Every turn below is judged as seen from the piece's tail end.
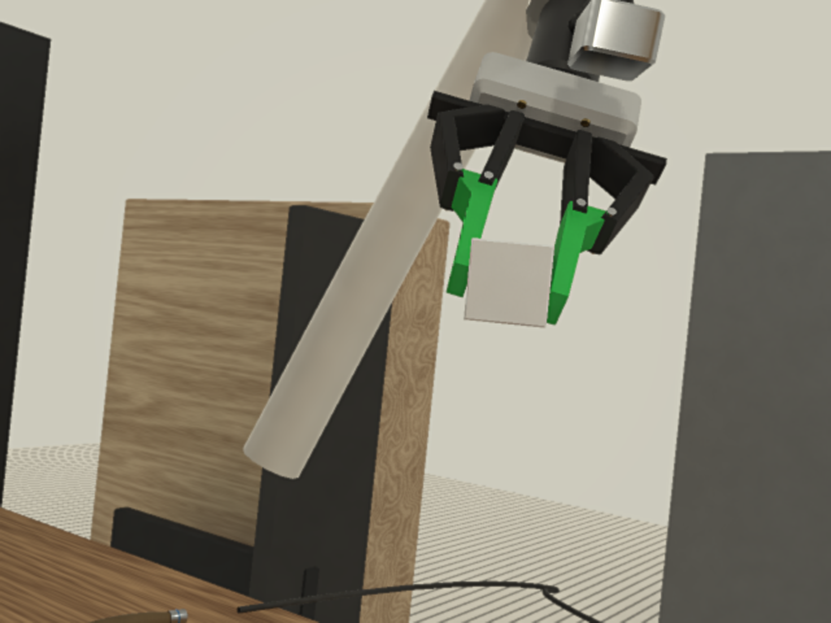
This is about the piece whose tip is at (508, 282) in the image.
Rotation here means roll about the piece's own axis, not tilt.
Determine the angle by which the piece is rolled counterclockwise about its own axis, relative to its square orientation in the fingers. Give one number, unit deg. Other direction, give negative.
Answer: -11
